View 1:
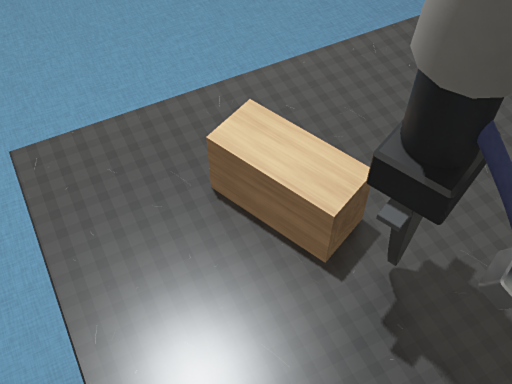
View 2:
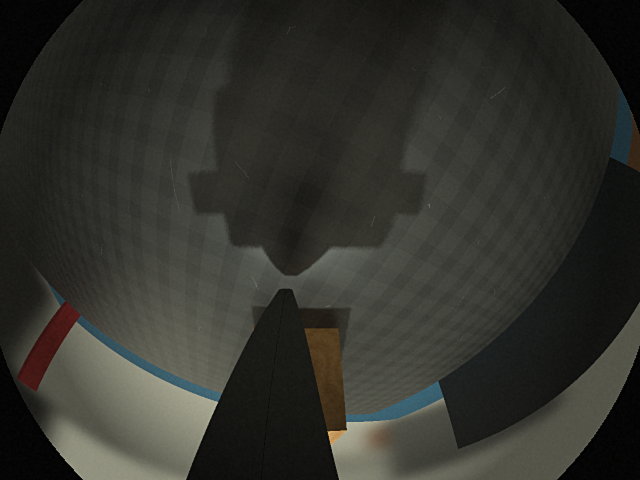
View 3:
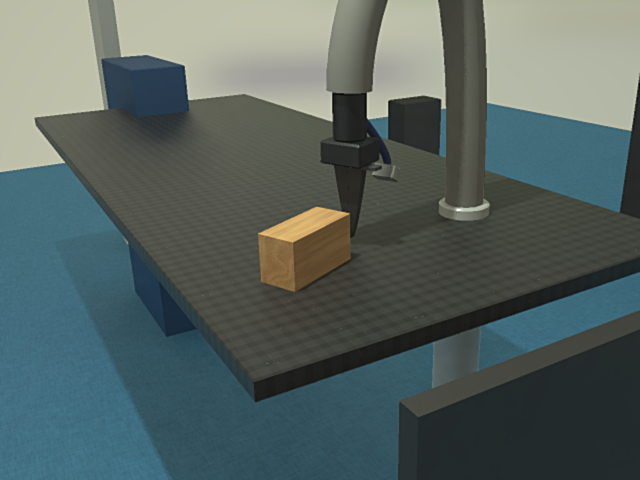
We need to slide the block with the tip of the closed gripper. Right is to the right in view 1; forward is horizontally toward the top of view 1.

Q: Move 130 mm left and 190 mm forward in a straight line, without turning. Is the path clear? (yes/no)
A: no
